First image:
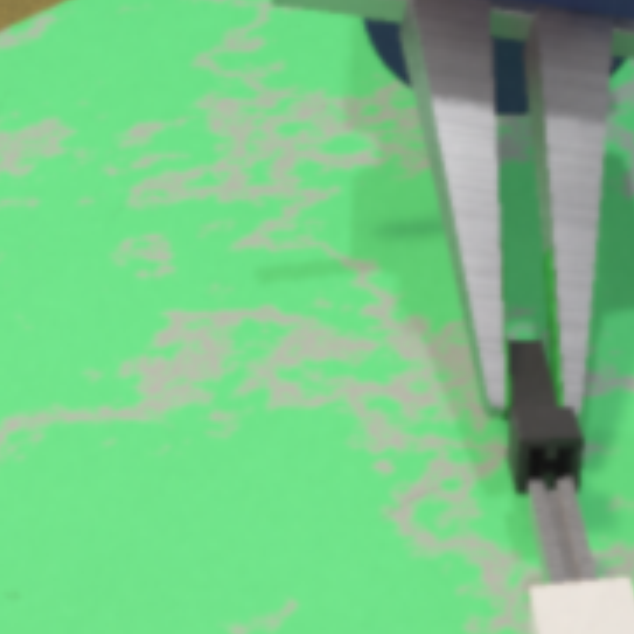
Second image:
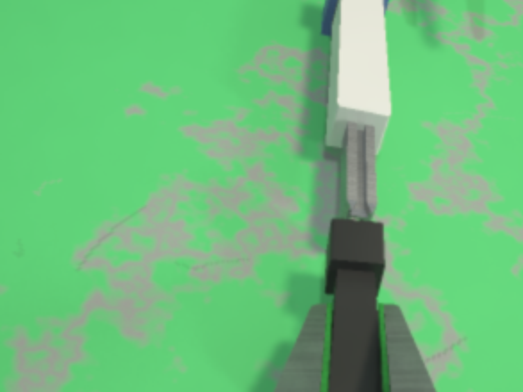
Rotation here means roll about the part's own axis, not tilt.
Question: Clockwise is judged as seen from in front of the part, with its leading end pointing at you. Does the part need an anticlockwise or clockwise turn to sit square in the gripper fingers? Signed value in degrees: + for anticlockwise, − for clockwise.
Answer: -8

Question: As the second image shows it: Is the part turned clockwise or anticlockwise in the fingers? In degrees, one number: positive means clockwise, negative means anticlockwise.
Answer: 8
